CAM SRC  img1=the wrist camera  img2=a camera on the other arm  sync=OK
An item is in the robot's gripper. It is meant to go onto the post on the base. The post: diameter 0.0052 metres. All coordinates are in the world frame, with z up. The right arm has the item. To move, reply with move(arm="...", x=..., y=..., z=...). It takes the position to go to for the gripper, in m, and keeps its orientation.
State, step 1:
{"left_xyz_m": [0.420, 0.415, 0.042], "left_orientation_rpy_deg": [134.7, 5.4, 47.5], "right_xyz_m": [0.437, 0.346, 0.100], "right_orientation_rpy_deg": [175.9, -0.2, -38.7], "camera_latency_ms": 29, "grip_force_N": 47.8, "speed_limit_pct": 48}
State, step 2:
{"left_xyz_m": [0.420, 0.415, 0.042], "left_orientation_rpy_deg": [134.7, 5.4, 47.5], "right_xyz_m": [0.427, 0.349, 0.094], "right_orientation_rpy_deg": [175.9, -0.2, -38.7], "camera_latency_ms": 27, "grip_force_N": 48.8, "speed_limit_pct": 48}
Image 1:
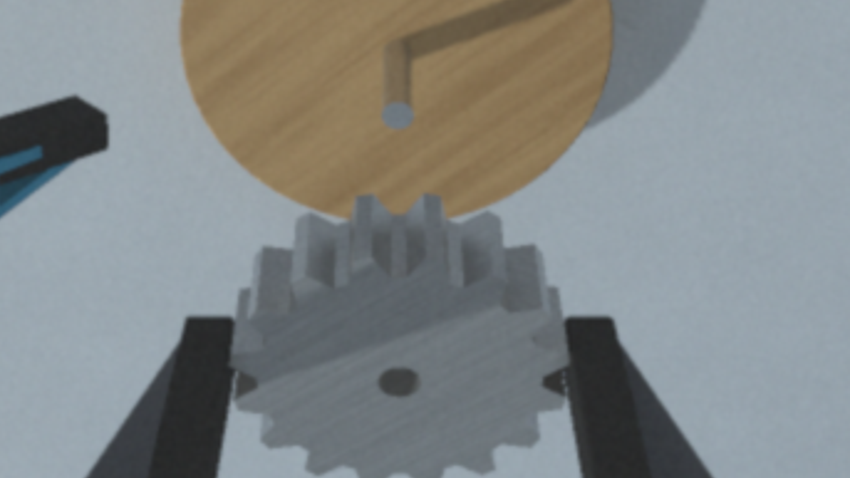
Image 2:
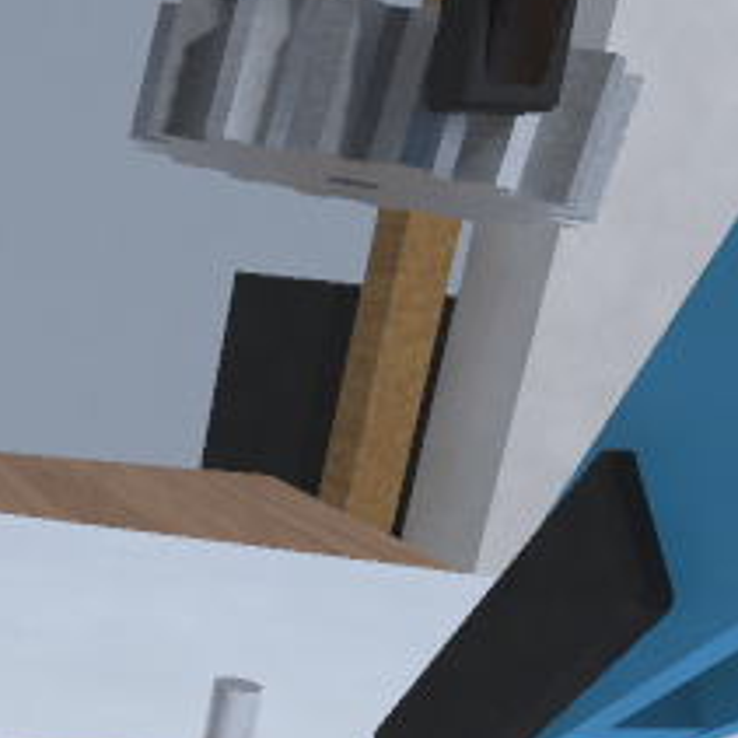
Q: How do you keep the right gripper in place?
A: move(arm="right", x=0.427, y=0.349, z=0.094)
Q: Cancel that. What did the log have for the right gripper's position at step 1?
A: [0.437, 0.346, 0.100]
